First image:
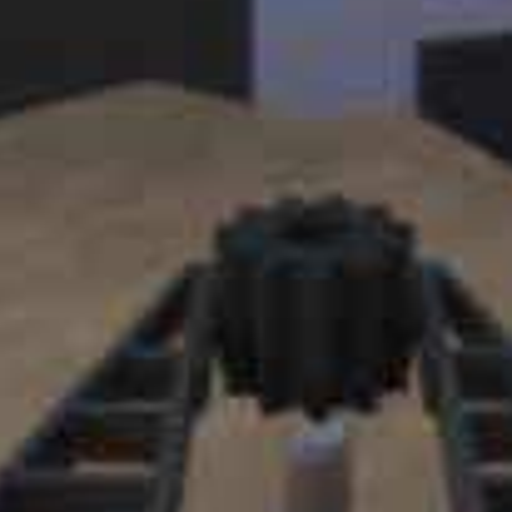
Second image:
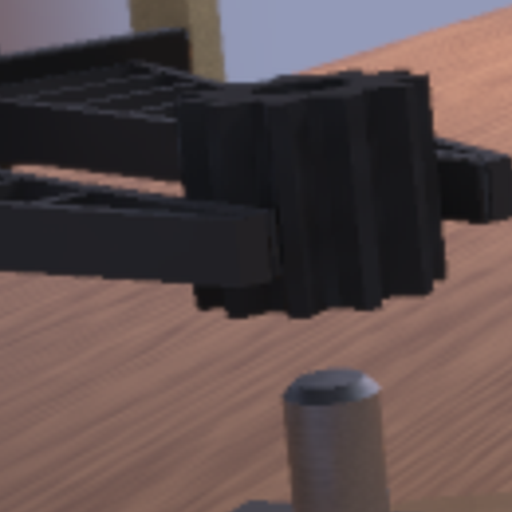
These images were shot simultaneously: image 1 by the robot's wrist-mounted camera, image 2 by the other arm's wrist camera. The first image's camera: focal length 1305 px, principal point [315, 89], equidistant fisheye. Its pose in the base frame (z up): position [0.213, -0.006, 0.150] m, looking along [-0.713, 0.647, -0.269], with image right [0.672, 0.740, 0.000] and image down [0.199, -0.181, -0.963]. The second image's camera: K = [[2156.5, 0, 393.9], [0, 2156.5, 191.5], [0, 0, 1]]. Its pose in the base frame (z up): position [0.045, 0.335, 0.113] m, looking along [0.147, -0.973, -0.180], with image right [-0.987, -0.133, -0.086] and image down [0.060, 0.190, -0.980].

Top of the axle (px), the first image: [316, 433]
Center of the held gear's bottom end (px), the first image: [316, 374]
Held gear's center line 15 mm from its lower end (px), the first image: [315, 280]
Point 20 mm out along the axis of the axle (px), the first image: [316, 312]
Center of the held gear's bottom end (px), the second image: [321, 290]
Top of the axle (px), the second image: [329, 378]
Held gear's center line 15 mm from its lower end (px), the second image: [307, 156]
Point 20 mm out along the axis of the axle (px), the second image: [312, 201]
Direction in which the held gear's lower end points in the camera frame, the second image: [0.09, 0.98, 0.16]
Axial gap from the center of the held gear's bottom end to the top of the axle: 10.0 mm
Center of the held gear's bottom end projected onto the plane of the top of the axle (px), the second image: [329, 377]
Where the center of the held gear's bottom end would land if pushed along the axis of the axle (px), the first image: [316, 433]
